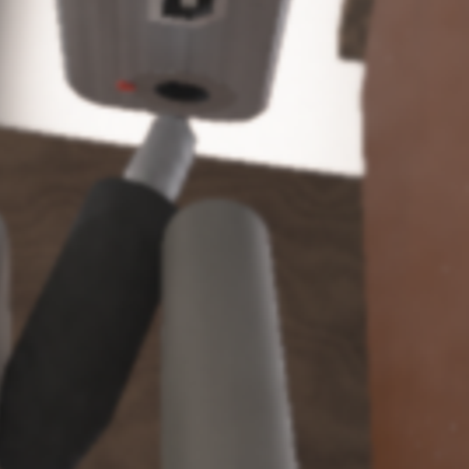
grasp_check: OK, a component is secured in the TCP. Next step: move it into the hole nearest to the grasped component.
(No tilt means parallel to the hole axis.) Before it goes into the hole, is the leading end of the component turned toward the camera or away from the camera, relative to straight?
away
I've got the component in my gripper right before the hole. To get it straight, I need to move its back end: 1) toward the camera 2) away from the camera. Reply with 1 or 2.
2
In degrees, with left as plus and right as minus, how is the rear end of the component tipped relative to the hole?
+14°
